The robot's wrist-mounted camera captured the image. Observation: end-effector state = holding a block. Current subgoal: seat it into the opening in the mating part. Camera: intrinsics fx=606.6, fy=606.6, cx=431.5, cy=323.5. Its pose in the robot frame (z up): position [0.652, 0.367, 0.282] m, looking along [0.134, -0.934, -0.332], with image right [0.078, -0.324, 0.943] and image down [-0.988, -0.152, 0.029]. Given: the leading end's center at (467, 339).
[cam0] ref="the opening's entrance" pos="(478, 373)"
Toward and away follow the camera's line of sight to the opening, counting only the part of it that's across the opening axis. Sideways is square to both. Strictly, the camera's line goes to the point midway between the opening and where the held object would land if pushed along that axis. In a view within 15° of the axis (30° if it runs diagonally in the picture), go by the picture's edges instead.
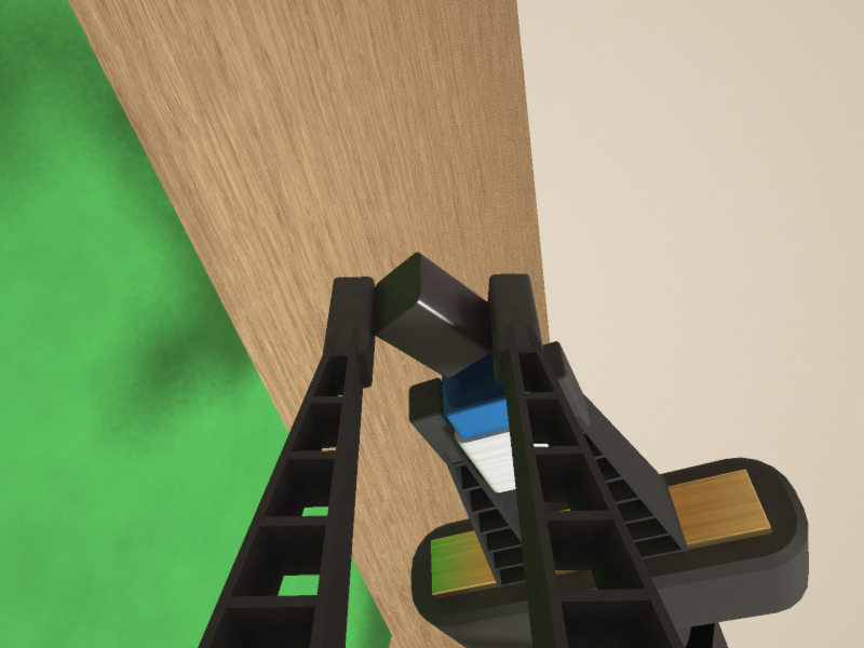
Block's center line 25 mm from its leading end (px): (396, 293)
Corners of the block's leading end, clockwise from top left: (441, 330), (489, 298), (495, 349), (444, 381)
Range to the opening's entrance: 16.7 cm
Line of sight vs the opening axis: 41.4°
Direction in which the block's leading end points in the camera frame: [0.71, 0.46, 0.53]
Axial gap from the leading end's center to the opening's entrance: 11.7 mm
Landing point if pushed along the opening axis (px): (482, 365)
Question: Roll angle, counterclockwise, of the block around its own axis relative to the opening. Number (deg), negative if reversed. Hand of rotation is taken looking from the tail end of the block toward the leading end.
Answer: -1.1
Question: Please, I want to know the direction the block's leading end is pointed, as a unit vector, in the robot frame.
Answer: [-0.33, -0.79, 0.51]
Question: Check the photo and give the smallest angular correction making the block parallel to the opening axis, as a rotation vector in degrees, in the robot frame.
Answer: [18, -12, -7]
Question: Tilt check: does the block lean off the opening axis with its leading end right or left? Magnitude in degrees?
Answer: Right, 21.3°
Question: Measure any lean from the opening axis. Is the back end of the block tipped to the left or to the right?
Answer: left
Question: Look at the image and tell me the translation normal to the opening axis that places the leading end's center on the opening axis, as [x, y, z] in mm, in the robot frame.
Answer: [-2.2, 1.2, -0.4]
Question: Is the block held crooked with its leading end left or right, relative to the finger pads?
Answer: Right
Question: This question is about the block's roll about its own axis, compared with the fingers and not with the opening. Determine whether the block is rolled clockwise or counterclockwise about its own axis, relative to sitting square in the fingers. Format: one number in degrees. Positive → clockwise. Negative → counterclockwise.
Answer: -0.6
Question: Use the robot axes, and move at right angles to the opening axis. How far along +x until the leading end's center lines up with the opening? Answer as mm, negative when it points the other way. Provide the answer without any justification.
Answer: -2.2
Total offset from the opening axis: 2.6 mm
